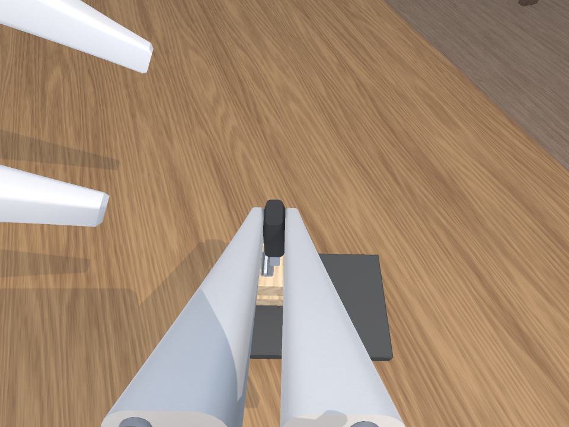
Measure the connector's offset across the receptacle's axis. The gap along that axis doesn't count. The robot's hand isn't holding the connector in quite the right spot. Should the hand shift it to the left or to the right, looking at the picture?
It should shift it to the left.
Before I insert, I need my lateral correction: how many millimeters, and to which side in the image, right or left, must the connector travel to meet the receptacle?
4.0 mm, left
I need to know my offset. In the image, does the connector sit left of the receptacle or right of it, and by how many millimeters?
Right of it, 4.0 mm
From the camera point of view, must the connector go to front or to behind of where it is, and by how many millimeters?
To behind, 1.7 mm
